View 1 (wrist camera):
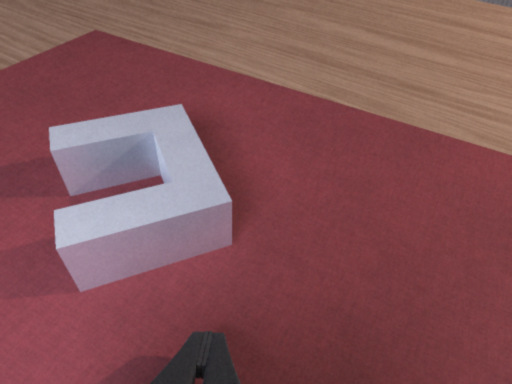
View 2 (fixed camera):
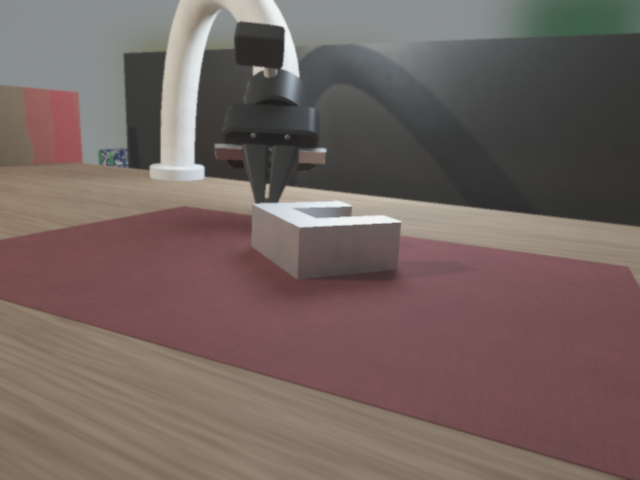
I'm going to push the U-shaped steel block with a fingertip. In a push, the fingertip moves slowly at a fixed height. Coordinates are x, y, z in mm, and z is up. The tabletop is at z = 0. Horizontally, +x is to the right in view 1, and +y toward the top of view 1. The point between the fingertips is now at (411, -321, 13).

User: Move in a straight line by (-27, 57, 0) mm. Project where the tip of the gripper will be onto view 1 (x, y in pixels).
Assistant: (166, 228)

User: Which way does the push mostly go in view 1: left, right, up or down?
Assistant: up

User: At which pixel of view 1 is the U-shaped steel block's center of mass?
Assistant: (149, 181)

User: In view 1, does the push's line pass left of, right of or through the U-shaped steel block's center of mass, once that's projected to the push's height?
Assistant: Through it

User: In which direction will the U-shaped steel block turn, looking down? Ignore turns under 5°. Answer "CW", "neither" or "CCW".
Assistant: neither
